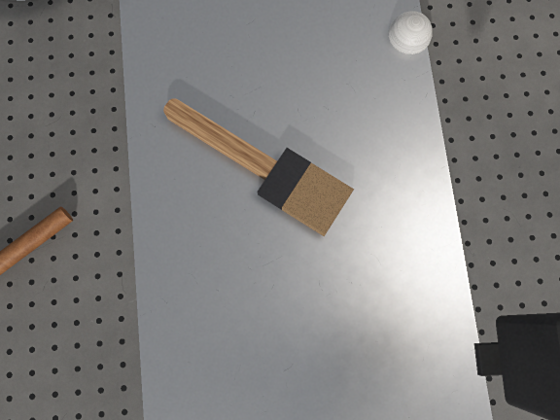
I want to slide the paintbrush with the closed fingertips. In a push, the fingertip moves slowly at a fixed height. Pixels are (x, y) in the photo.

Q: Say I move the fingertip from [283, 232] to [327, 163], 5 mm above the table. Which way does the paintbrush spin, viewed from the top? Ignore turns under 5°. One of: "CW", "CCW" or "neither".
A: CCW
